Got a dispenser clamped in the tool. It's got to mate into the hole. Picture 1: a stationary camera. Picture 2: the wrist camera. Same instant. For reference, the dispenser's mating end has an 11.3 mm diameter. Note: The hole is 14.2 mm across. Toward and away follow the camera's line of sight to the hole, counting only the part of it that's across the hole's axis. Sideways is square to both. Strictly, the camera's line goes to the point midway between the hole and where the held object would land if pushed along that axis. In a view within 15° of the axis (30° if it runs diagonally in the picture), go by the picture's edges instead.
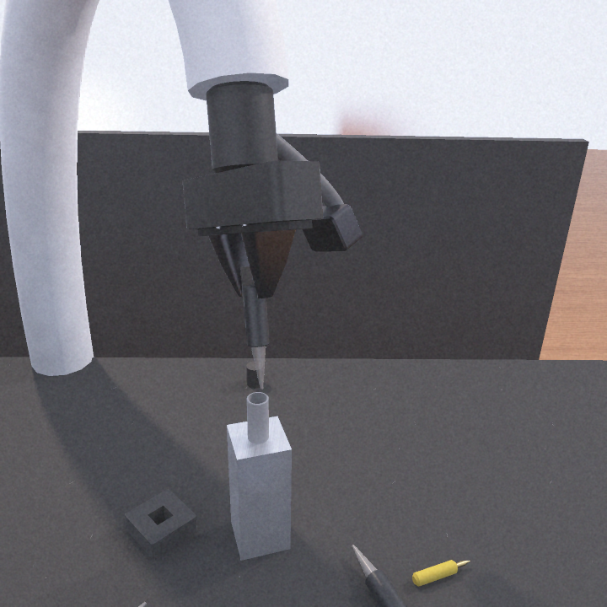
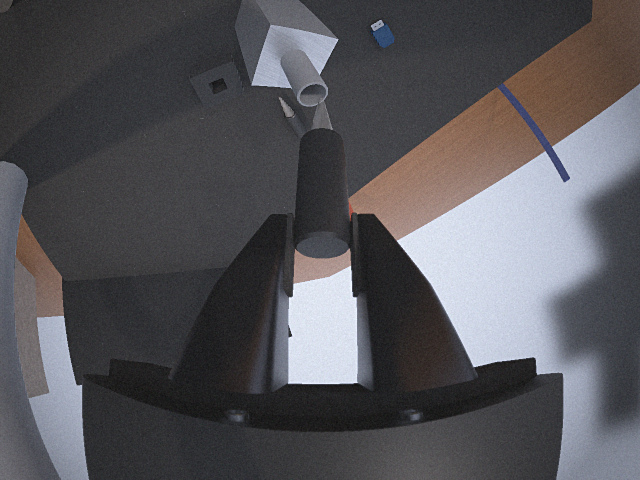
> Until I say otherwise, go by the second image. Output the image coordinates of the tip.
[321, 99]

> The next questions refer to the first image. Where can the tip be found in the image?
[261, 388]

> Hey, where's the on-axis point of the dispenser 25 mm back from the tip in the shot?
[259, 356]

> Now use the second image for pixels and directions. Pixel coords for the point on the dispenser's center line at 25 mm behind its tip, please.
[321, 130]

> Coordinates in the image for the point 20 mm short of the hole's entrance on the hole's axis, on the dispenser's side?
[326, 120]

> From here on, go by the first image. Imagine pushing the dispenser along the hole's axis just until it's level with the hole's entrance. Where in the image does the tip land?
[261, 397]

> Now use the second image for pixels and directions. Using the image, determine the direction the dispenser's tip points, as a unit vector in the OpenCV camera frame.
[0.00, -0.89, 0.45]

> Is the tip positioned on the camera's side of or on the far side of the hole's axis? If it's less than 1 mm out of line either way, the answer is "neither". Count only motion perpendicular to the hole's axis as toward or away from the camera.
camera's side

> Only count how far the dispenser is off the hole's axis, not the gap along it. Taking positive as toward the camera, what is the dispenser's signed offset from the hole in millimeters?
+2.1 mm

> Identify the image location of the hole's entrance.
[313, 95]

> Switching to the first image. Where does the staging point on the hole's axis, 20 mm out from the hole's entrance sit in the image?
[257, 376]

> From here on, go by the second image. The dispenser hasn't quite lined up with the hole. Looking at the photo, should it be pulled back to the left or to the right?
It should be pulled back to the left.

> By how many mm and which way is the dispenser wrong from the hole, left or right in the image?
2.4 mm right

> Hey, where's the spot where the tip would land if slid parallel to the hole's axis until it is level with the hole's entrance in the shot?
[315, 90]

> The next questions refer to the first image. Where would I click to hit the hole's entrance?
[257, 398]

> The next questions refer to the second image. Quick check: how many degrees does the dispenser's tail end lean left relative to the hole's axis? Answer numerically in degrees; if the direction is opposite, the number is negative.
14

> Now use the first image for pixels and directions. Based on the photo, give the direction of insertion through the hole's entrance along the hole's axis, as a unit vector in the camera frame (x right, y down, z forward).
[-0.02, 0.89, 0.45]

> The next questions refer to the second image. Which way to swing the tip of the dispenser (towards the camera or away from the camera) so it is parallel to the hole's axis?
towards

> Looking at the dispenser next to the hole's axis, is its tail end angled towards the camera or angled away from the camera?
towards
